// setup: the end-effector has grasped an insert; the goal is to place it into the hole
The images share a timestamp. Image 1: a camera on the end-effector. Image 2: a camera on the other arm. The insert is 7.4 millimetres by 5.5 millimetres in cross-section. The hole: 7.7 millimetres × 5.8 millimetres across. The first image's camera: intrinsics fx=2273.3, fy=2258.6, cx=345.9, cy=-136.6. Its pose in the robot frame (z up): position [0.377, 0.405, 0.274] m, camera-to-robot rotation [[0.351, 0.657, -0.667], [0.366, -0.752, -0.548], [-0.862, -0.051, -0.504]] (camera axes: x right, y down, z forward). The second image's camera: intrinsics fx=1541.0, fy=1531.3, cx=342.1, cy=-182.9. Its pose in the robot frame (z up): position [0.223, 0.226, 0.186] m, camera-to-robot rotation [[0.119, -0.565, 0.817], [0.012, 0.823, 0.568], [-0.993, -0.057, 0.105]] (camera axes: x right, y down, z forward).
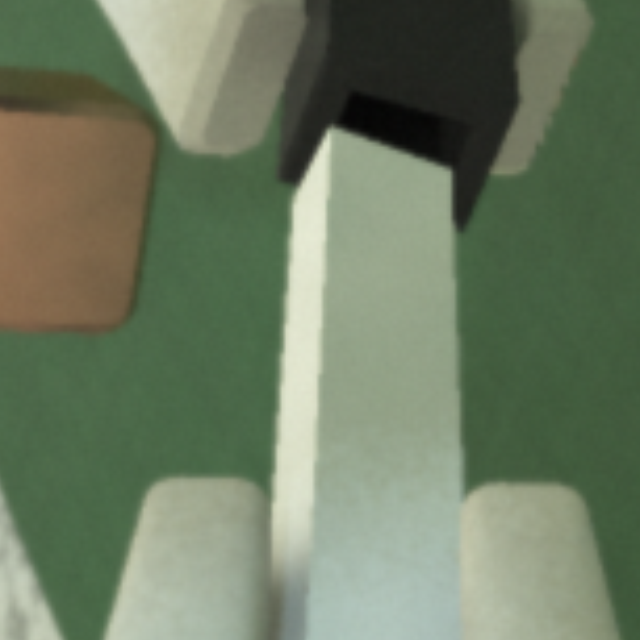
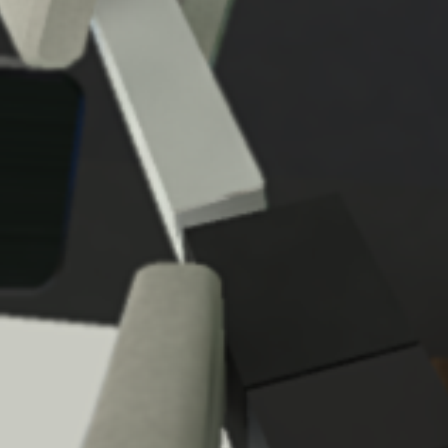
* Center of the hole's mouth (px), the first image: [396, 145]
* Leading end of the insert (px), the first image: [372, 182]
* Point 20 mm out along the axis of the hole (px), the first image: [396, 361]
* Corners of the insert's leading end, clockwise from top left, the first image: [330, 124], [450, 167], [412, 238], [294, 196]
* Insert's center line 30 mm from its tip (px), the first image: [365, 557]
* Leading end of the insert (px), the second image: [223, 225]
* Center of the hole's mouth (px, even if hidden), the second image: [261, 258]
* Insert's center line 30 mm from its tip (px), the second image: [138, 26]
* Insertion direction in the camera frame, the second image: [0.33, 0.41, -0.85]
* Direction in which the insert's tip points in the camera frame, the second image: [0.33, 0.41, -0.85]
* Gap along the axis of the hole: 5 mm
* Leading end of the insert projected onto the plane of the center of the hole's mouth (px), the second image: [241, 267]
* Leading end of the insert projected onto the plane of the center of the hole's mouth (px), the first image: [373, 134]
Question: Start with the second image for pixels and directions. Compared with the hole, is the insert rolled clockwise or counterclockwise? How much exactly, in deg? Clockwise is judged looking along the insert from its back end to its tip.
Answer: Clockwise, 4.6°
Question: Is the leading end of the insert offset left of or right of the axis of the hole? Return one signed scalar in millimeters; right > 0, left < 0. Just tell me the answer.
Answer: -2
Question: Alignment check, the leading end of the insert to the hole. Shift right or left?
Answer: Right
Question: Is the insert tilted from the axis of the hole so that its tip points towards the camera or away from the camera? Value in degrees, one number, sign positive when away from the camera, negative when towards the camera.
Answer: 0.0
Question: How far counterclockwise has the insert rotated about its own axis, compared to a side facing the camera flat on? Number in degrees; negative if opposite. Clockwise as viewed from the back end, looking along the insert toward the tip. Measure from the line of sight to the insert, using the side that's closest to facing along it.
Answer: +11.2
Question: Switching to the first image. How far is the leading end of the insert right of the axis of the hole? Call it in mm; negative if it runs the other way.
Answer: -1
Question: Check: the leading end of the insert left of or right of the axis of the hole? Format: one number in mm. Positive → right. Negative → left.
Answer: -1
